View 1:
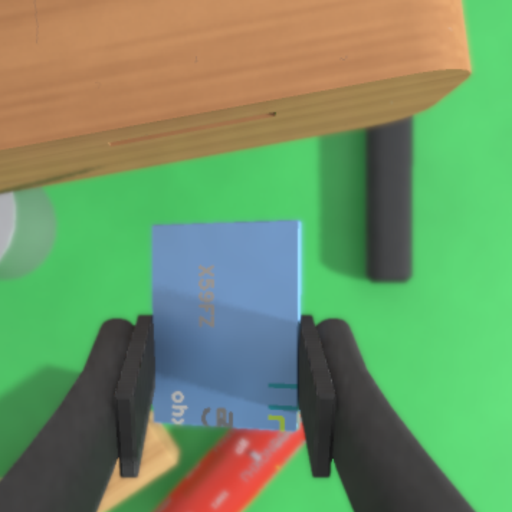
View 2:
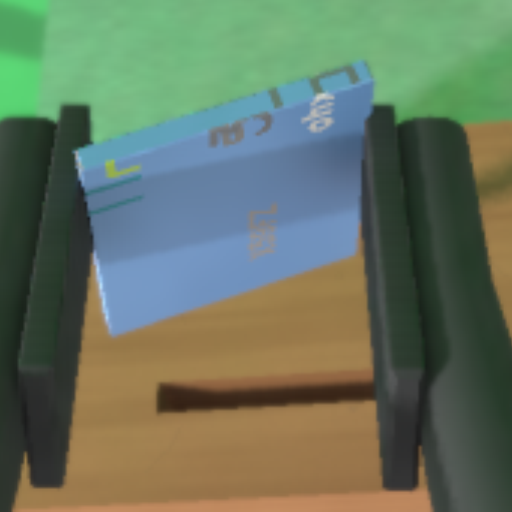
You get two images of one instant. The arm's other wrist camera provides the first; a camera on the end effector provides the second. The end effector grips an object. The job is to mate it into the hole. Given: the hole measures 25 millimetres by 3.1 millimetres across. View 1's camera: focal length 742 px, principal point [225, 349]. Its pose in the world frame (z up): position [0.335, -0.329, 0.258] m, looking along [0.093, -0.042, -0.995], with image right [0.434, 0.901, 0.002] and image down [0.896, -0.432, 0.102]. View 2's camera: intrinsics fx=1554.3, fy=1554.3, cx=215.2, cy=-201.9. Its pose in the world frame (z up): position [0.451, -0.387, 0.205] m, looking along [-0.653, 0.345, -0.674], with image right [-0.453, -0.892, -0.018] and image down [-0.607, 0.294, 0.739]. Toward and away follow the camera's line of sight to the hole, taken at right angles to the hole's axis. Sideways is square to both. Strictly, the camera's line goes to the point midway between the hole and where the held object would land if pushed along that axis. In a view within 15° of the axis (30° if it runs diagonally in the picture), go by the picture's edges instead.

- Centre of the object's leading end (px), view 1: [224, 222]
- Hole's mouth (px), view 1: [192, 129]
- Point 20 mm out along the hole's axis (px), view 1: [216, 263]
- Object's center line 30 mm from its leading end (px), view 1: [224, 413]
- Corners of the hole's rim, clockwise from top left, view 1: [107, 142], [276, 111], [275, 116], [110, 146]
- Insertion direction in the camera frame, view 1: [-0.18, -0.98, -0.10]
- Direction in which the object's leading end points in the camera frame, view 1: [0.00, -1.00, -0.08]
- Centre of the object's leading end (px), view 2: [231, 285]
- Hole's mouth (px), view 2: [281, 390]
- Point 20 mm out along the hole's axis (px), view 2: [244, 302]
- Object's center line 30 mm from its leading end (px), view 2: [226, 126]
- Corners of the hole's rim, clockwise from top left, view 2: [157, 382], [408, 366], [410, 398], [156, 413]
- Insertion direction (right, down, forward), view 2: [0.20, 0.66, 0.72]
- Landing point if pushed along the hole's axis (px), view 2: [258, 346]
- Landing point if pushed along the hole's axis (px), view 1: [208, 132]

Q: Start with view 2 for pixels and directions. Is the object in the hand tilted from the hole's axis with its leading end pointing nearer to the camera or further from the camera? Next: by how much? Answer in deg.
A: Further, 5°

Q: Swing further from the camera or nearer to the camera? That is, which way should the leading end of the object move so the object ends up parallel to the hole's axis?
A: Nearer

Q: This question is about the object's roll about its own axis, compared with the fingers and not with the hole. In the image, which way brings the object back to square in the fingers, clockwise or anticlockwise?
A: clockwise

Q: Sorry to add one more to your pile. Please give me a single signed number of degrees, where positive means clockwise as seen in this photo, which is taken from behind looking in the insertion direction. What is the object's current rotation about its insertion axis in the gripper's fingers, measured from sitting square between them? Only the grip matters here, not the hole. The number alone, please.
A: -20

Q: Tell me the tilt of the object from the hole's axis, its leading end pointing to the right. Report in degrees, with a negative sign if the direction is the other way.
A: -9

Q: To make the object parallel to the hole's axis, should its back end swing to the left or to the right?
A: Left

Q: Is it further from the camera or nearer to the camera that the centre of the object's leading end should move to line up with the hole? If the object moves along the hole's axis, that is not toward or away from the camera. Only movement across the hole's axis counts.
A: Nearer

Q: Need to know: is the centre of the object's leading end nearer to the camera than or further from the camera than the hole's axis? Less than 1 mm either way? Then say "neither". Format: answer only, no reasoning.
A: Further

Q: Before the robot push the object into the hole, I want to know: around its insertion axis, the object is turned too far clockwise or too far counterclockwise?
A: Too far counterclockwise

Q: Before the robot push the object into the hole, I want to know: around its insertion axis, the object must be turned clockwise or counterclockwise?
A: Clockwise
